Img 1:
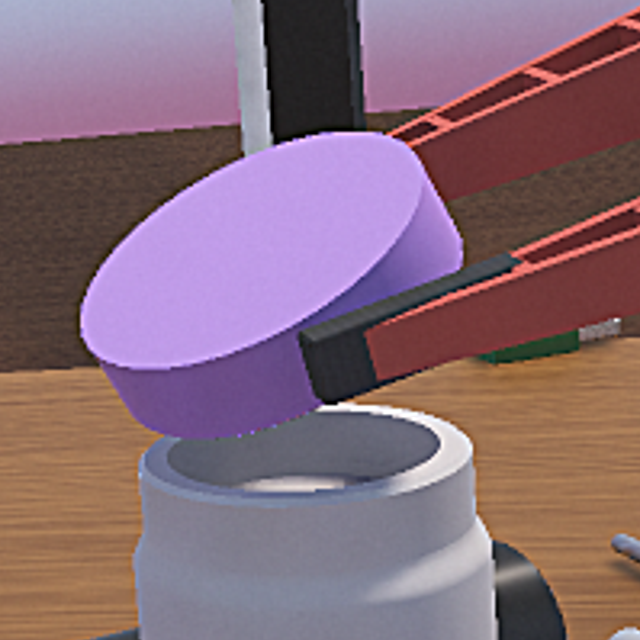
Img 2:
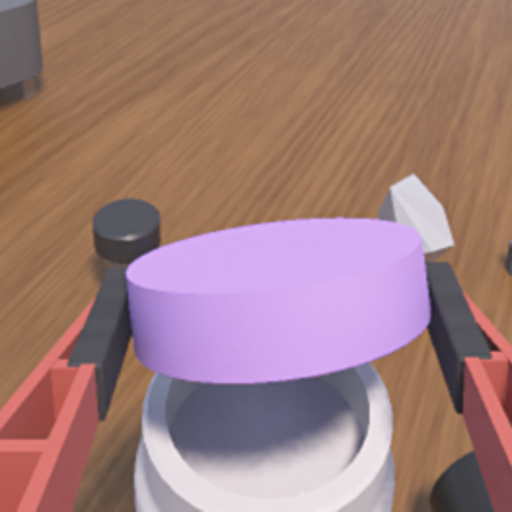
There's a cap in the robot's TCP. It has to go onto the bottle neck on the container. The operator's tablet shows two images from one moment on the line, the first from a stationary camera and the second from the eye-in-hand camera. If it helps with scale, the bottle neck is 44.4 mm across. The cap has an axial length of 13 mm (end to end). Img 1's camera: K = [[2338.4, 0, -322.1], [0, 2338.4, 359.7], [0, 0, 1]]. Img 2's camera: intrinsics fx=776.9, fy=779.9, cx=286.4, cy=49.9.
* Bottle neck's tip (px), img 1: [301, 448]
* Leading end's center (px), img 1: [287, 317]
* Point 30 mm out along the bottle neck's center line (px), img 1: [285, 235]
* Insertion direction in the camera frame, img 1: [0.13, 0.96, 0.24]
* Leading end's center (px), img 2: [282, 324]
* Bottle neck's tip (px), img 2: [268, 402]
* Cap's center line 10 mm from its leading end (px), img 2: [276, 265]
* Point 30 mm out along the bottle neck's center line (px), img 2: [274, 268]
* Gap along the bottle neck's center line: 18 mm
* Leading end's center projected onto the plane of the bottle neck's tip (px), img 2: [278, 402]
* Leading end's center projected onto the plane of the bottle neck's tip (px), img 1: [296, 445]
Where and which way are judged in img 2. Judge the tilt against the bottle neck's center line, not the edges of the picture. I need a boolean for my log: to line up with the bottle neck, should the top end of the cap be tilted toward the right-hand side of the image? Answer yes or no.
yes
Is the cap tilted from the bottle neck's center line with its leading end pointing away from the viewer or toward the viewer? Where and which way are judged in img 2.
Toward
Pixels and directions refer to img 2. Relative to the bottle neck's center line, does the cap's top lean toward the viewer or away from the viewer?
Away
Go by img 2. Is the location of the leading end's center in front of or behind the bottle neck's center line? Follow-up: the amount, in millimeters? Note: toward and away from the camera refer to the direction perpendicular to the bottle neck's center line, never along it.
0 mm
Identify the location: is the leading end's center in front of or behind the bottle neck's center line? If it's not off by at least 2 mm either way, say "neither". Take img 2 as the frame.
neither
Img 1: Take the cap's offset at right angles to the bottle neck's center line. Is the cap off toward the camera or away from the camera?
away from the camera
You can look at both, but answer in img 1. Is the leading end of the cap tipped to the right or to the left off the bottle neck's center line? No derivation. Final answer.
Right
